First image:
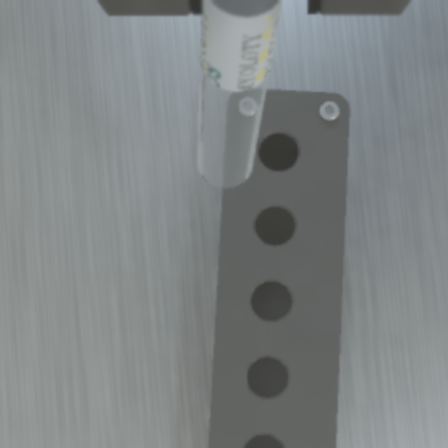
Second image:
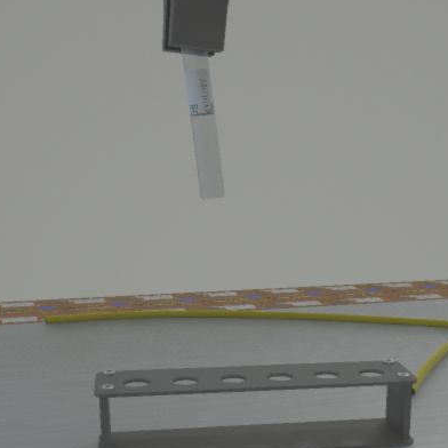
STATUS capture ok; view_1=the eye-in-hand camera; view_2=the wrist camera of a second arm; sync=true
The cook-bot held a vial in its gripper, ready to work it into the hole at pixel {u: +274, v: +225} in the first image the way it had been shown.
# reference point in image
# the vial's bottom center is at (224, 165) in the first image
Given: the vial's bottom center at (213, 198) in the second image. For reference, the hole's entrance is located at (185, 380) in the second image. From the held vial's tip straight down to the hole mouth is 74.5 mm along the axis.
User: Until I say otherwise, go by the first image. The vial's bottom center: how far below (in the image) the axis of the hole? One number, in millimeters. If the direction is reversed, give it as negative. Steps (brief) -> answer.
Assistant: Bottom at (224, 165), hole at (274, 225)
Gap along the axis ≈ 74.5 mm
Pushed straight in, it lands at (237, 267)
Its miss has a component of 42.3 px toward the bottom of the picture
Scale that way ≈ 3.79 px/mm
Offset = 42.3 / 3.79 = 11.2 mm
Answer: 11.2

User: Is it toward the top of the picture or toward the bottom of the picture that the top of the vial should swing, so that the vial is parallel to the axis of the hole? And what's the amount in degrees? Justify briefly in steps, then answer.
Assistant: Bottom at (224, 165)
30 mm back along its center line: (235, 62)
If it were straight, that would be at (214, 83)
The difference has a component of 23.0 px toward the top of the picture
At about 7.34 px/mm, that's 23.0 / 7.34 = 3.1 mm
Its top leans asin(3.1 / 30) = 6° that way, so its bottom points toward the bottom of the picture
Answer: 6 deg down
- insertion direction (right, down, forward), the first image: [-0.02, 0.09, 1.00]
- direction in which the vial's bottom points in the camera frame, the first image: [-0.11, 0.19, 0.98]
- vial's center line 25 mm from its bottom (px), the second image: (204, 130)
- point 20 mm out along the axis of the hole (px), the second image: (184, 333)
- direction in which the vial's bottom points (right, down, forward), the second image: [0.11, 0.97, 0.22]
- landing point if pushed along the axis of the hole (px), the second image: (215, 385)
